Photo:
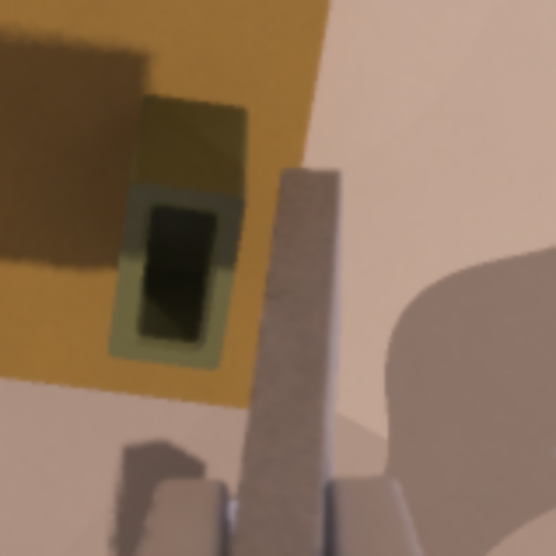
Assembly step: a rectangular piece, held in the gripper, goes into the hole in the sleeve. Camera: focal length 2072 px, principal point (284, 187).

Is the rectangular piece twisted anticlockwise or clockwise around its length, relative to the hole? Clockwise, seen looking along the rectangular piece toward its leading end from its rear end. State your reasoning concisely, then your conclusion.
Across its leading end, its midline runs from (286, 236) to (337, 237)
Matched to the hole, that would run from (286, 233) to (337, 241)
So it's rolled about 9° anticlockwise
Answer: Anticlockwise
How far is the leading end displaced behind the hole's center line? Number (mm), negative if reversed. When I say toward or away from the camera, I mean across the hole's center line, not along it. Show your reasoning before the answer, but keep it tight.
Leading end at (311, 237), hole at (175, 278)
Gap along the axis ≈ 7.1 mm
Pushed straight in, it lands at (310, 207)
Its miss has a component of 75.5 px toward the viewer
Scale that way ≈ 7.78 px/mm
Offset = 75.5 / 7.78 = 9.7 mm
Answer: -9.7
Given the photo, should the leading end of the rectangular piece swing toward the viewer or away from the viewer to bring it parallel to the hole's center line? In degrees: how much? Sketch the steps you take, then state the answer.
If it were straight, the rectangular piece would be seen about 28° from end-on
It's seen about 22° from end-on
Its rear end leans 28 - 22 = 6° toward the viewer, so its leading end points away from the viewer
Answer: Toward, 6 degrees
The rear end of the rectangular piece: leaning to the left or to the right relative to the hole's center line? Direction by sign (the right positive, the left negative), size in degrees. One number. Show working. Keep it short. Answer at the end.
Leading end at (311, 237)
50 mm back along its center line: (292, 454)
If it were straight, that would be at (319, 501)
The difference has a component of 29.6 px to the left
At about 11.42 px/mm, that's 29.6 / 11.42 = 2.6 mm
Its rear end leans asin(2.6 / 50) = 3° that way, so its leading end points to the right
Answer: -3
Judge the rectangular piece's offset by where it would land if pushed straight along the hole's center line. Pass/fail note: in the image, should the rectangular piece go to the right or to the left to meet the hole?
To the left
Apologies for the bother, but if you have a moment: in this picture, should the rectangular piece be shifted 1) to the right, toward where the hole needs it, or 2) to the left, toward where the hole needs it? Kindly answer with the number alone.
2
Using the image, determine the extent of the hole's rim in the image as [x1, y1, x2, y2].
[133, 207, 218, 347]
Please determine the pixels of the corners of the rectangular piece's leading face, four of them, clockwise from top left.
(285, 171), (337, 171), (337, 301), (286, 301)
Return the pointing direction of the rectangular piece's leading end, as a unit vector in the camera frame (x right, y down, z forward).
[0.05, -0.36, 0.93]
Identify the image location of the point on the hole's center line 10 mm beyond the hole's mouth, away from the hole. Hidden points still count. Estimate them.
(171, 322)
